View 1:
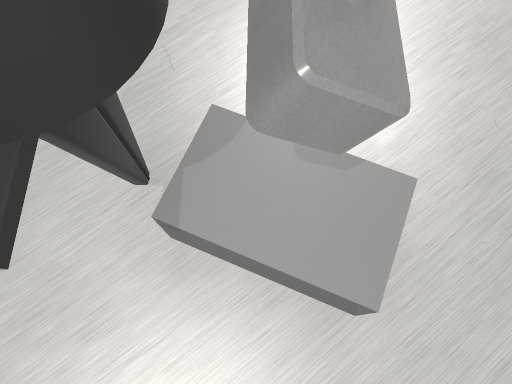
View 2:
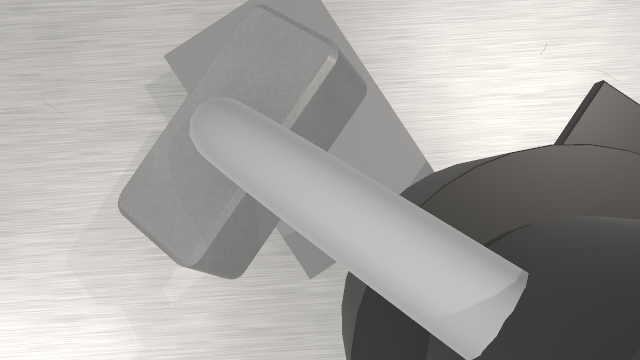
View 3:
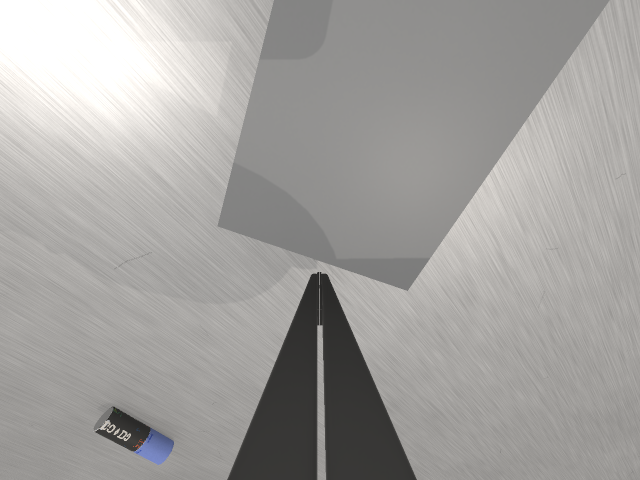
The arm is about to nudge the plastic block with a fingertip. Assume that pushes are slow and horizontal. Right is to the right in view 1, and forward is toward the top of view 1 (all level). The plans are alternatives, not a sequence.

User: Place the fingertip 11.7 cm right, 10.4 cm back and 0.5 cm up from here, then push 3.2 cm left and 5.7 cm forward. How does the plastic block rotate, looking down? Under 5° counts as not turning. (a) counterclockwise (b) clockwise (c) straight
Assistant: a

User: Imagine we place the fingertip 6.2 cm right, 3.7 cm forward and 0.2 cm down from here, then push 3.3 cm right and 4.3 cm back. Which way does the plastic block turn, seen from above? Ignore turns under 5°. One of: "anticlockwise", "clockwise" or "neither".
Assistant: clockwise

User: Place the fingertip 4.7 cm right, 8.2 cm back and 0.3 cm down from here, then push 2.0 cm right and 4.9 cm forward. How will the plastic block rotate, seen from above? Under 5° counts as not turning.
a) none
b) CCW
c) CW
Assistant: a

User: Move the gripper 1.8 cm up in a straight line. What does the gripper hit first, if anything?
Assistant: Nothing

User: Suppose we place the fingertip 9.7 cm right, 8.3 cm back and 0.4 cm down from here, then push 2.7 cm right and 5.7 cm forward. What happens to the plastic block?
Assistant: It slides, and turns counterclockwise by about 40° (seen from above).

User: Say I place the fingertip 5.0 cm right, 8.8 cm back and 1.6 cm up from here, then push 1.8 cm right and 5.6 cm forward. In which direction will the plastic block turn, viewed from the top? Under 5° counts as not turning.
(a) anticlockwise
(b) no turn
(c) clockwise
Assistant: b
